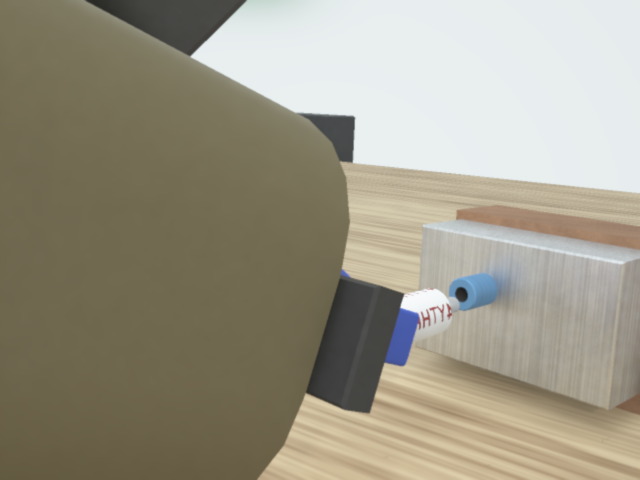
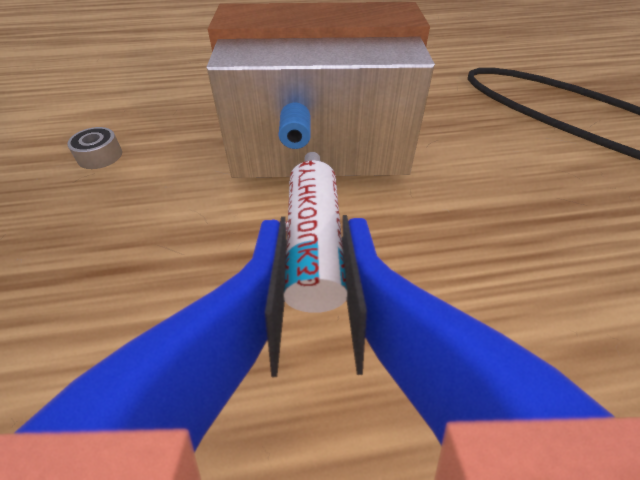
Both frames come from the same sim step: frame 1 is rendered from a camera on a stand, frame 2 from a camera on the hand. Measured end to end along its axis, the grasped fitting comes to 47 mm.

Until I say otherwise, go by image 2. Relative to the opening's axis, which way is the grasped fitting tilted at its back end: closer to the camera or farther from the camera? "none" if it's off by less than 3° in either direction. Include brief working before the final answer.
Leading end at x=312, y=157
30 mm back along its center line: x=314, y=235
If it were straight, that would be at x=313, y=232
The difference has a component of 2.7 px farther from the camera
At about 2.82 px/mm, that's 2.7 / 2.82 = 1.0 mm
Its back end leans asin(1.0 / 30) = 2° that way, so its leading end points closer to the camera
Final answer: none
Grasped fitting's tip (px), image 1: x=453, y=304
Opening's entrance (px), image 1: x=461, y=294
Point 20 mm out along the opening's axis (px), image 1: x=419, y=305
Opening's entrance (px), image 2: x=294, y=136
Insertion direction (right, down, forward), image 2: [-0.02, -0.74, 0.67]
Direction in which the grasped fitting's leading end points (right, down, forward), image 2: [-0.03, -0.77, 0.64]
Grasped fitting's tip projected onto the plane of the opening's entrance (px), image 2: x=311, y=136
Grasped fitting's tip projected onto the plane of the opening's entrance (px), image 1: x=476, y=298
